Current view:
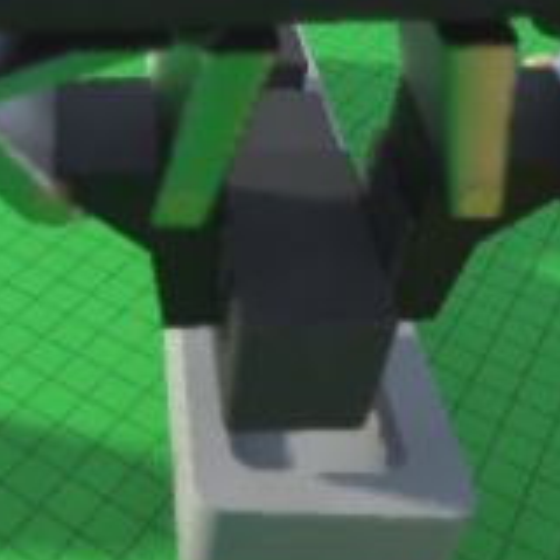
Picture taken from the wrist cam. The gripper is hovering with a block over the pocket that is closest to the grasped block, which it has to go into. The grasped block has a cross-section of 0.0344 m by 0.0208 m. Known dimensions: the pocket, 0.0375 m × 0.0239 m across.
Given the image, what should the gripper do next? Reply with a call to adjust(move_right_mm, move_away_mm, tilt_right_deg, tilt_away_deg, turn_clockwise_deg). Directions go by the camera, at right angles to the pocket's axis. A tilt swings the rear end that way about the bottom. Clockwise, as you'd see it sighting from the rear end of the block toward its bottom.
adjust(4.8, 3.5, 1, 9, 1)
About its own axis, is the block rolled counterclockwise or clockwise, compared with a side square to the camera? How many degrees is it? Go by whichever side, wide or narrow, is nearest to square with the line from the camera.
counterclockwise, 16°
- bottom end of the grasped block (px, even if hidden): (278, 339)
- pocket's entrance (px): (301, 374)
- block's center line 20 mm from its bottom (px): (294, 250)
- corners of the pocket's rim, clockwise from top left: (218, 297), (350, 302), (400, 467), (241, 462)
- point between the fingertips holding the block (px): (289, 275)
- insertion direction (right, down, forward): [-0.06, 0.78, 0.62]
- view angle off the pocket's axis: 47°
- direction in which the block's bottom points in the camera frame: [0.01, 0.68, 0.74]
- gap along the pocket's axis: 9 mm
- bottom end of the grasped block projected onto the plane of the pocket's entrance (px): (268, 382)
